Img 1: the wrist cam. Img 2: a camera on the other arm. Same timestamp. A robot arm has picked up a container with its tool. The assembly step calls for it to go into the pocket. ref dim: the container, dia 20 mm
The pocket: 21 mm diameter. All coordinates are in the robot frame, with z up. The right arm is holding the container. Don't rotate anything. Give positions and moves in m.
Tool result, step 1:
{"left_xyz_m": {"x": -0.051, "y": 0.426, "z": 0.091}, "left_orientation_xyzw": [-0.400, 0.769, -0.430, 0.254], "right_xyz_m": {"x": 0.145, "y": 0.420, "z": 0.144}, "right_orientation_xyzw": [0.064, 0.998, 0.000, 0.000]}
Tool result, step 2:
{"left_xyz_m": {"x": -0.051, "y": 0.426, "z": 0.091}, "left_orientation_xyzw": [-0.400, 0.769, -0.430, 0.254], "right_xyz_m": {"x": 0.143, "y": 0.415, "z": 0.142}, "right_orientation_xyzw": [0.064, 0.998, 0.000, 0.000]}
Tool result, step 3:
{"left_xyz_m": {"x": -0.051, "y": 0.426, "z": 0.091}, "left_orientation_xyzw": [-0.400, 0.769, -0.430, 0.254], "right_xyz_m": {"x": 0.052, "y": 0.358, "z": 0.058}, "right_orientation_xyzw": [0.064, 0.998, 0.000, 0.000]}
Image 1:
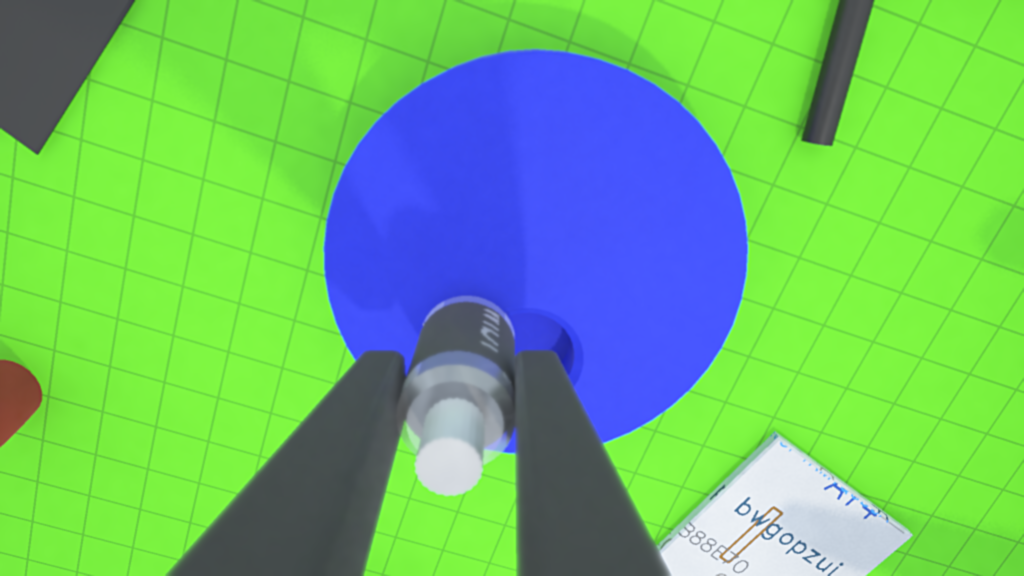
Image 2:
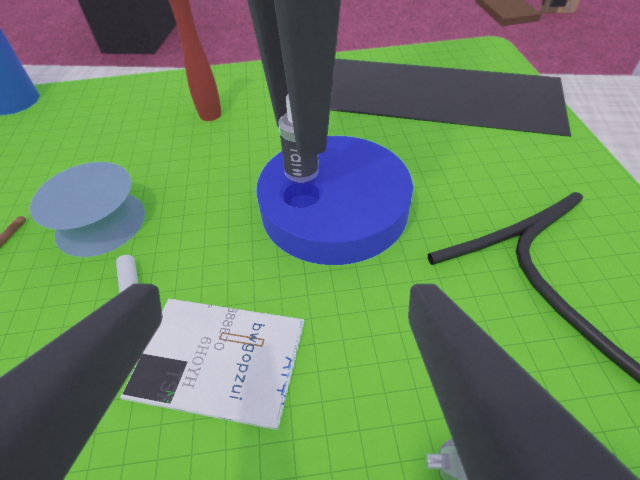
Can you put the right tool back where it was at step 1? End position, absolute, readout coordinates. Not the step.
{"x": 0.145, "y": 0.420, "z": 0.144}
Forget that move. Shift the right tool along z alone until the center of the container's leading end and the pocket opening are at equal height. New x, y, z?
{"x": 0.052, "y": 0.358, "z": 0.056}
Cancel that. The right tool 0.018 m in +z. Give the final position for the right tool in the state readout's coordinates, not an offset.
{"x": 0.052, "y": 0.358, "z": 0.076}
